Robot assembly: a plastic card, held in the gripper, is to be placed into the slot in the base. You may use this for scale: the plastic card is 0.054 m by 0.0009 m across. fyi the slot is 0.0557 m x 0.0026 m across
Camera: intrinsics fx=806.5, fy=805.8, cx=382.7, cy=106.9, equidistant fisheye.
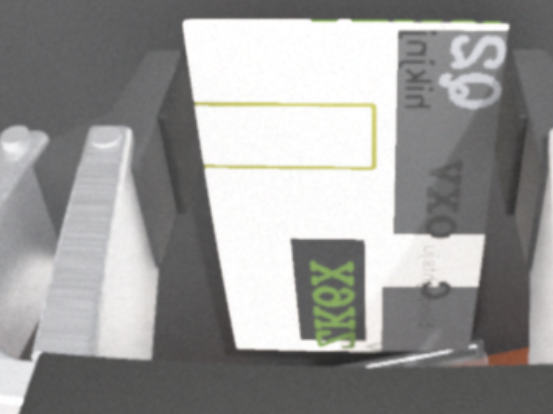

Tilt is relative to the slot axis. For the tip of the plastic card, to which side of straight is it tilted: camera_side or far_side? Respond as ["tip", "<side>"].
["tip", "far_side"]
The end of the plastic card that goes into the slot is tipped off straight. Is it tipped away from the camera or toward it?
away
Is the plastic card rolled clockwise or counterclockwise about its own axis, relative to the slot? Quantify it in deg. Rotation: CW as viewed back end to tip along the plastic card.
2° clockwise
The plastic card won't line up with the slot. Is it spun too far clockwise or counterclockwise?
It's spun 2° too far clockwise.
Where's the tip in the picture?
(352, 349)
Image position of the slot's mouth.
(361, 371)
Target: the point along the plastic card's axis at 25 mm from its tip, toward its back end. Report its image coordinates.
(350, 277)
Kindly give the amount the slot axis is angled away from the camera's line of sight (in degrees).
42
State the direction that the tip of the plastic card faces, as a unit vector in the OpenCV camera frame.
[-0.01, 0.82, 0.57]
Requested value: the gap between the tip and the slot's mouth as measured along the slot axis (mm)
8
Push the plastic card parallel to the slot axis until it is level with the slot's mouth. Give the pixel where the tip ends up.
(361, 371)
